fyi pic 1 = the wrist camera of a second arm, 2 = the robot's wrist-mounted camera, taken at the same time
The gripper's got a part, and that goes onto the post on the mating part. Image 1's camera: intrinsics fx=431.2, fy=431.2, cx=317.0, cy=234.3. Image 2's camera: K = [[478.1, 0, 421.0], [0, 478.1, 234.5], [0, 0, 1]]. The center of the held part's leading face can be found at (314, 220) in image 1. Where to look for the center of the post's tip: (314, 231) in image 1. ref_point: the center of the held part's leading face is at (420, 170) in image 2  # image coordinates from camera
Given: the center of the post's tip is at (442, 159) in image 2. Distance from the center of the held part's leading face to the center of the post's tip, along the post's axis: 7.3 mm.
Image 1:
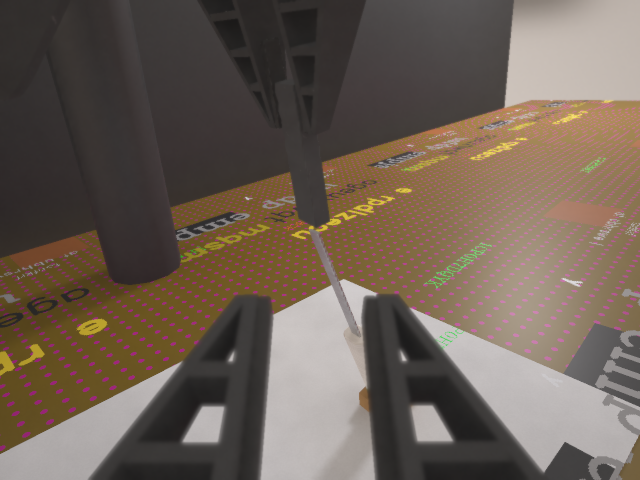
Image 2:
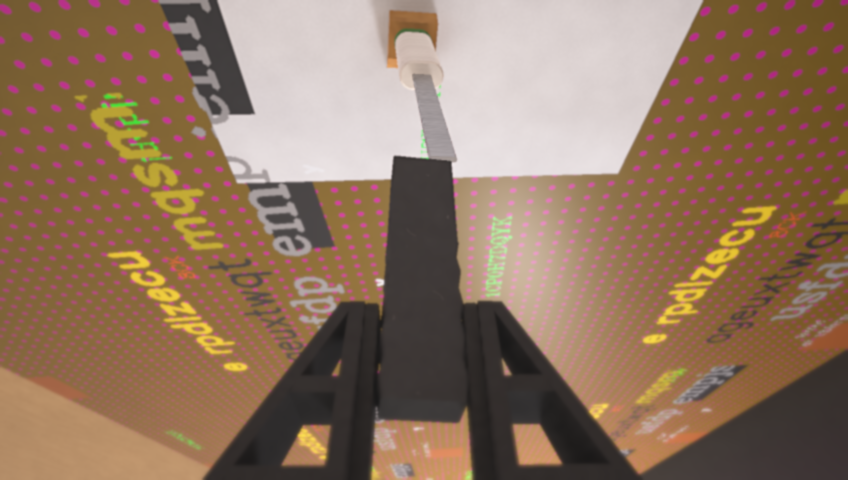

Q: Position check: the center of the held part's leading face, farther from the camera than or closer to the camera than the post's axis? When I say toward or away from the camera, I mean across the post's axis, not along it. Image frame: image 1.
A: Closer

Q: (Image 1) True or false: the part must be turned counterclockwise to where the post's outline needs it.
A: True

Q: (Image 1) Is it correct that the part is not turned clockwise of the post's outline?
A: No

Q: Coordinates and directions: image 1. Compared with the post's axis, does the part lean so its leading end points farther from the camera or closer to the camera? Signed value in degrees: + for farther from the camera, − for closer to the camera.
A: -2

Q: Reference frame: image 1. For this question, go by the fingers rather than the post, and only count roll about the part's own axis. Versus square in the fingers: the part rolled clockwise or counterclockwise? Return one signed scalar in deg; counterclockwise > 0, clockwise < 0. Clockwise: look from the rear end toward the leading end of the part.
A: -7

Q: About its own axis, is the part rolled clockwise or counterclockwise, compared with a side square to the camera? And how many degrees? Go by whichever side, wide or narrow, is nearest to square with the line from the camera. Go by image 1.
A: 32° counterclockwise

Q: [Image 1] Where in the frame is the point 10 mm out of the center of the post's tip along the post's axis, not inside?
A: (305, 209)

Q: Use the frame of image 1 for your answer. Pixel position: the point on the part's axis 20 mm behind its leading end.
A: (305, 167)

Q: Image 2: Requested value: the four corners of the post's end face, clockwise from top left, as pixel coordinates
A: (429, 155), (457, 156), (456, 162), (428, 161)

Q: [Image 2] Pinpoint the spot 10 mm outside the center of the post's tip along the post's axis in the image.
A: (448, 182)

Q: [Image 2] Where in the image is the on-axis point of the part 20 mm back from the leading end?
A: (421, 246)

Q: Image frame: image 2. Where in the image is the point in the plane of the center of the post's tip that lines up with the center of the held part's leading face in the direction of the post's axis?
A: (418, 154)

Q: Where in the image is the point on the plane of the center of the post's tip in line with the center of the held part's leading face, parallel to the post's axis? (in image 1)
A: (320, 236)
